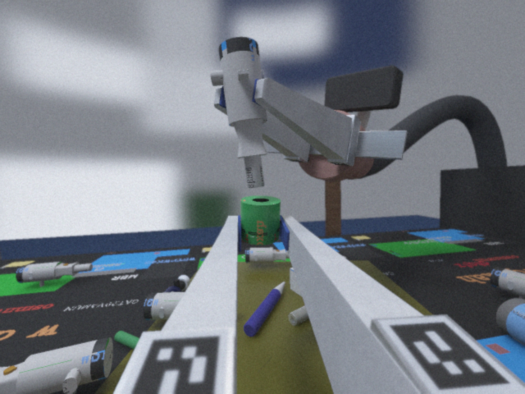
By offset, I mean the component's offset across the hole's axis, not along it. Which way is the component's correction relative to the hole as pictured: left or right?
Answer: Right
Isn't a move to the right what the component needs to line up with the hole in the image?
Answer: Yes
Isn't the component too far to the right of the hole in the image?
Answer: No
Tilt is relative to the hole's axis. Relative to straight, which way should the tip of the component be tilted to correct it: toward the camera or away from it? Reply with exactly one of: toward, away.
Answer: away
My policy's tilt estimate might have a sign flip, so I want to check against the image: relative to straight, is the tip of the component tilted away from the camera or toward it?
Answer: The tip is tilted toward the camera.
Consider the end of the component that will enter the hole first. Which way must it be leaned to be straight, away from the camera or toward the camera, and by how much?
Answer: Away from the camera, 6°
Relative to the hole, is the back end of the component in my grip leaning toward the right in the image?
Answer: No
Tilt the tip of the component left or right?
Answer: Left
